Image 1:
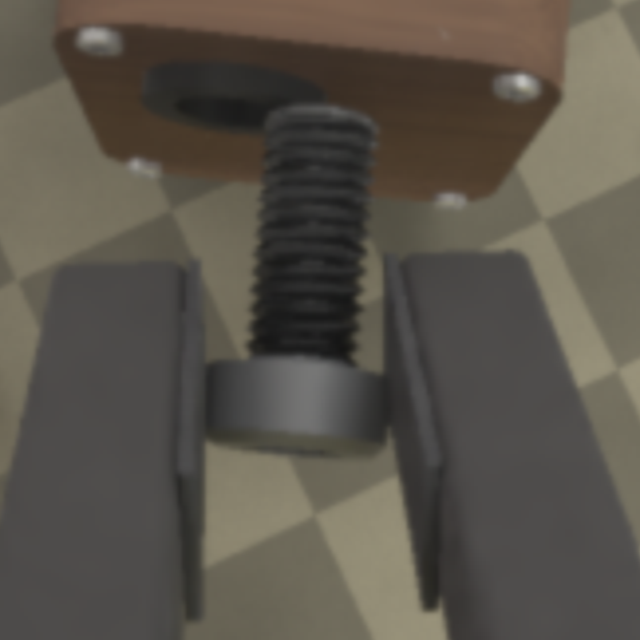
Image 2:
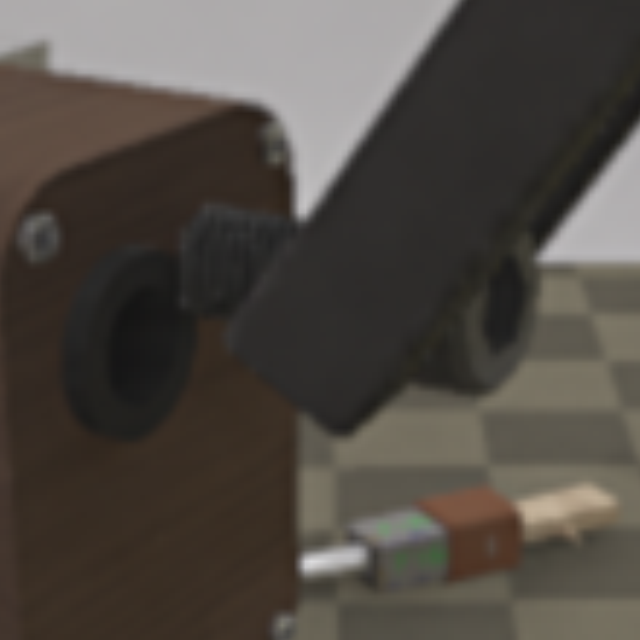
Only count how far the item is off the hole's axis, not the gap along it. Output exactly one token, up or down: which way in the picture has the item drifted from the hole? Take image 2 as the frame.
up
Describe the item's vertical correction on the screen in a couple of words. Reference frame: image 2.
Move it down
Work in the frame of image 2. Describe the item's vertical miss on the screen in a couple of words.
Too far up
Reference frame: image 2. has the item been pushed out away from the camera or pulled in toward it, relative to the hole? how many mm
pushed out away from the camera, 6.3 mm
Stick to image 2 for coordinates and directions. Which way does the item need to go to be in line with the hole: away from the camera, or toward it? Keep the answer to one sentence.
It needs to go toward the camera.
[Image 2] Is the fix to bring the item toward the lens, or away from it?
Toward the lens, 6.3 mm.
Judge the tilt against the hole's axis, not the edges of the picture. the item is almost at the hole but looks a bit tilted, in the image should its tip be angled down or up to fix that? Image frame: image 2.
its tip should be angled up.
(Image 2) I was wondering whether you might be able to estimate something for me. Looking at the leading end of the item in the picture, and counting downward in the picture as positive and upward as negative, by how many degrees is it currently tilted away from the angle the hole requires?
+2°
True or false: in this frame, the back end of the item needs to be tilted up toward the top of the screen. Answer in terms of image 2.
False
